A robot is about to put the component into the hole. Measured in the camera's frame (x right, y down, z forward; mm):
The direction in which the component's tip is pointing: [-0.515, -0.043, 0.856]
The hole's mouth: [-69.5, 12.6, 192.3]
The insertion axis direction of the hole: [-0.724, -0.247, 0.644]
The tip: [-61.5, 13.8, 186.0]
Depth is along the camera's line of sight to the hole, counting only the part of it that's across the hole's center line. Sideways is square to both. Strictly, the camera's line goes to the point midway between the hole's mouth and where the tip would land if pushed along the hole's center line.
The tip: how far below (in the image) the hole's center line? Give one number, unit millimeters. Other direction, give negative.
-1.5
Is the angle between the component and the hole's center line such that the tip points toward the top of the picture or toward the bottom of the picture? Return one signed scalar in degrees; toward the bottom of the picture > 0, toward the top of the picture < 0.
1
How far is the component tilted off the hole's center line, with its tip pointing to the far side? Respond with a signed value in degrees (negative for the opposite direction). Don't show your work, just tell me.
21
